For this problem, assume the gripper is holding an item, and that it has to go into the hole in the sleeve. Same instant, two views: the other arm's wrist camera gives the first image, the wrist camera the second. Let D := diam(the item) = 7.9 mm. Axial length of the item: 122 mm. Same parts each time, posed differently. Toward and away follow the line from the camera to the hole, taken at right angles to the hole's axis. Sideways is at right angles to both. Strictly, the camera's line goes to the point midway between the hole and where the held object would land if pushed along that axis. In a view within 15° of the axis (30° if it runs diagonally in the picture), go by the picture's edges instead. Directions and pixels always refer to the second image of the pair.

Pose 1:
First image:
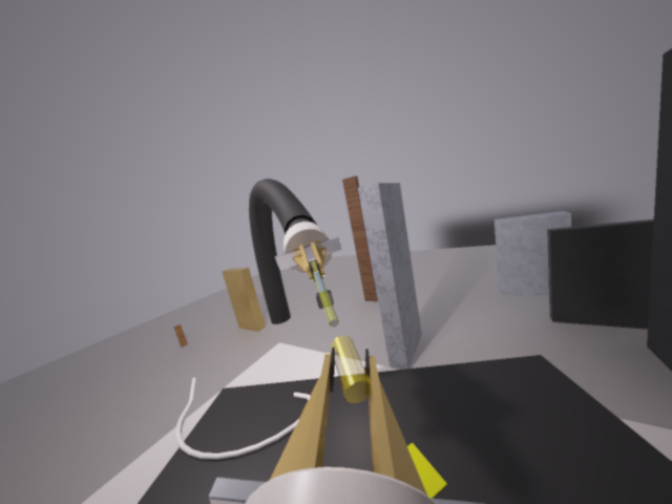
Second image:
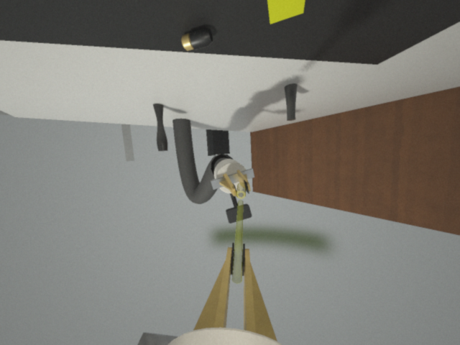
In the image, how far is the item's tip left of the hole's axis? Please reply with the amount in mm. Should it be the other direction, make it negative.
0.0
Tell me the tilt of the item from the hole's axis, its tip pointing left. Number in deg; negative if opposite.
0
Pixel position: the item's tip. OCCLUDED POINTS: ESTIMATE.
(240, 201)

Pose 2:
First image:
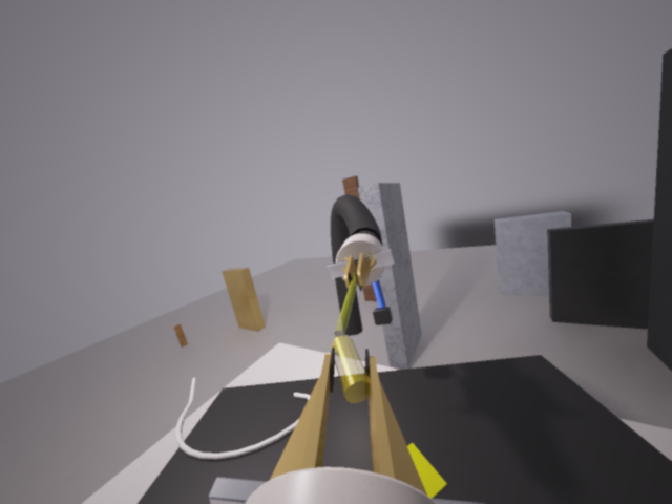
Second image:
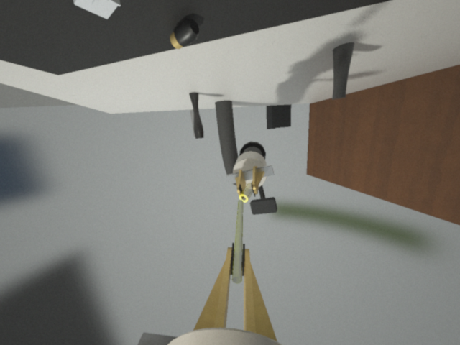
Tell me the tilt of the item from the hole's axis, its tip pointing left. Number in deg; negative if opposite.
15
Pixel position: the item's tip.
(240, 201)

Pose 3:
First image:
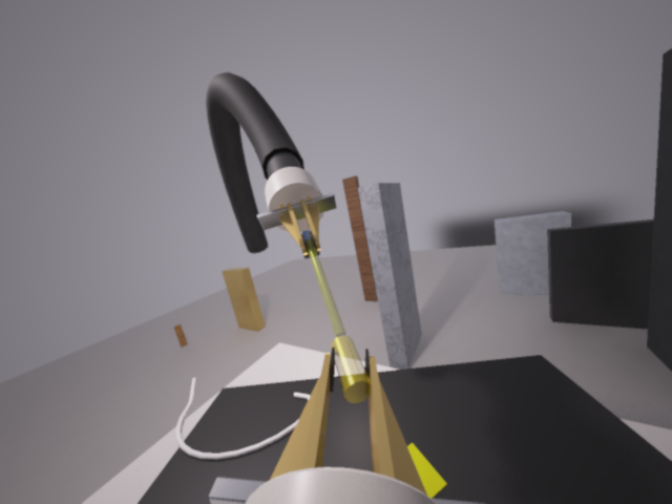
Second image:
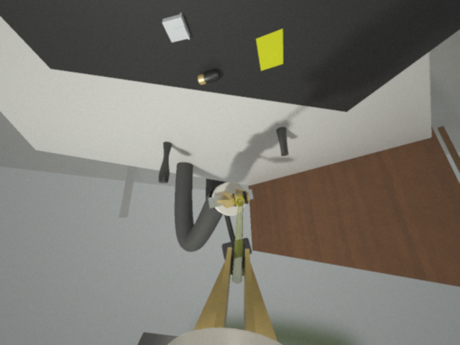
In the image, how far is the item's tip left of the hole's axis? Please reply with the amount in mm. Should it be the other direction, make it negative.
-1.7
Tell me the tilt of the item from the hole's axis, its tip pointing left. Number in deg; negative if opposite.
-1
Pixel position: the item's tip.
(240, 201)

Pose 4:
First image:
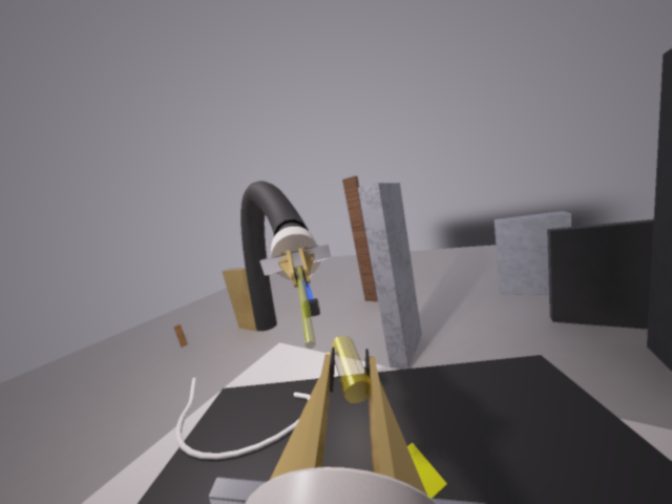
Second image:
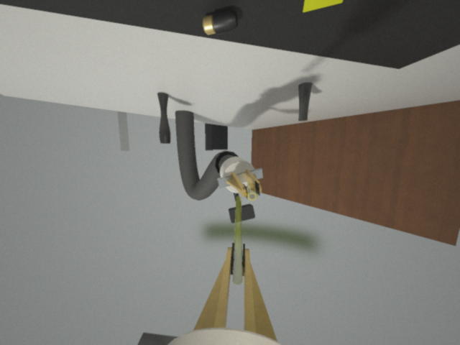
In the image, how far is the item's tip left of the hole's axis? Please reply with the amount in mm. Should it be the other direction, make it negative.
20.9
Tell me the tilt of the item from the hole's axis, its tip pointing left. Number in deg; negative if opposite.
1
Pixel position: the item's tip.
(238, 198)

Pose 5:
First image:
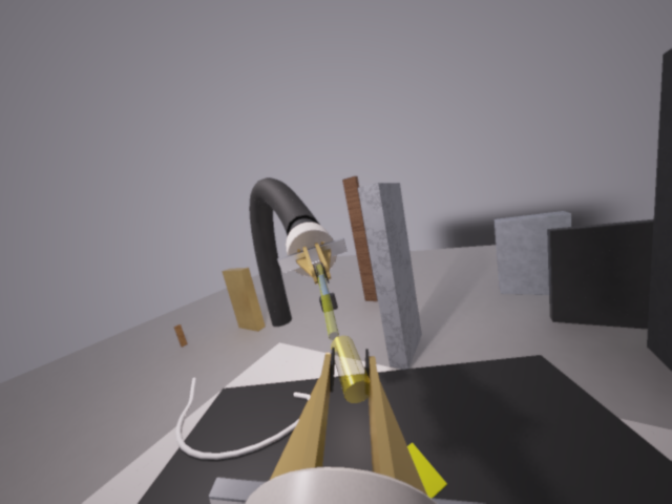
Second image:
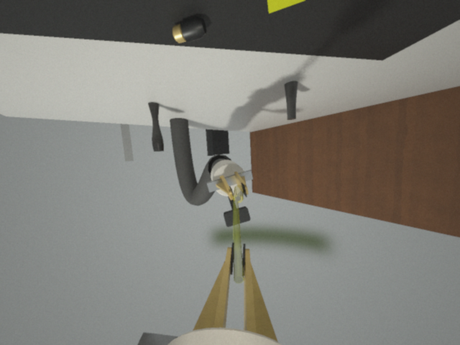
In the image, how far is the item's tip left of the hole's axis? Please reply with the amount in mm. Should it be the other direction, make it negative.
3.1
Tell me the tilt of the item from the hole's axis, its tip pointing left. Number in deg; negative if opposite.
4
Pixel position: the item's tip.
(235, 202)
